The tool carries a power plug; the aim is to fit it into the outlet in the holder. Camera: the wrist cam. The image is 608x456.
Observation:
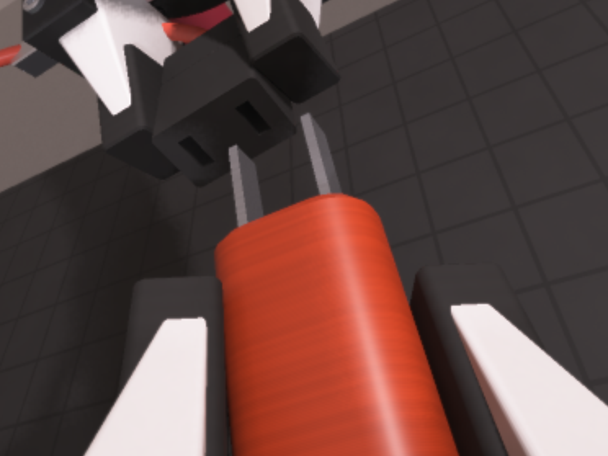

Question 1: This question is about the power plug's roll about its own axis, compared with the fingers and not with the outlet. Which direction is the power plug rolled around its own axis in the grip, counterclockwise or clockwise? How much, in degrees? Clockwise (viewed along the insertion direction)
28 deg counterclockwise
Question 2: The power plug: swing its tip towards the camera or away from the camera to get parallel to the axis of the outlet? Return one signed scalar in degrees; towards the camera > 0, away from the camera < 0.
-14
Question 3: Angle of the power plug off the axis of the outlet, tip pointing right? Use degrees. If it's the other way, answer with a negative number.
-3
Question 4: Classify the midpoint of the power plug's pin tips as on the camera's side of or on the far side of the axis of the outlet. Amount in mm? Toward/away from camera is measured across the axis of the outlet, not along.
6.4 mm to the camera's side
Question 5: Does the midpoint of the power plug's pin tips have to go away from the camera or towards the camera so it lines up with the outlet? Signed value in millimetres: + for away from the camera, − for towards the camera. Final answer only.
6.4
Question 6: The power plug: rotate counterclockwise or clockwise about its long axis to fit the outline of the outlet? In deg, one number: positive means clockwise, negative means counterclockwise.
-5
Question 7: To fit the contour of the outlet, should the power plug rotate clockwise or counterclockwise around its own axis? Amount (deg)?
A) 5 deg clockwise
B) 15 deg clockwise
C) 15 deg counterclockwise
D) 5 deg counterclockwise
D
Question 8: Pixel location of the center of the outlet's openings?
(224, 135)
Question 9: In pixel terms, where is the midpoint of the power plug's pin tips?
(276, 139)
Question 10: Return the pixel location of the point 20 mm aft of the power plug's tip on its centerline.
(300, 255)
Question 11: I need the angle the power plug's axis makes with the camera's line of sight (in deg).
52
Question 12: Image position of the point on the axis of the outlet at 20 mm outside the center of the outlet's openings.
(226, 216)
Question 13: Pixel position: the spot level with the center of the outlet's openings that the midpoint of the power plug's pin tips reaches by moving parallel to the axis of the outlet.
(270, 102)
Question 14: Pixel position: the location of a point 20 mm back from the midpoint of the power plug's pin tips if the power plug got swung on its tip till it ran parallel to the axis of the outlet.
(291, 234)
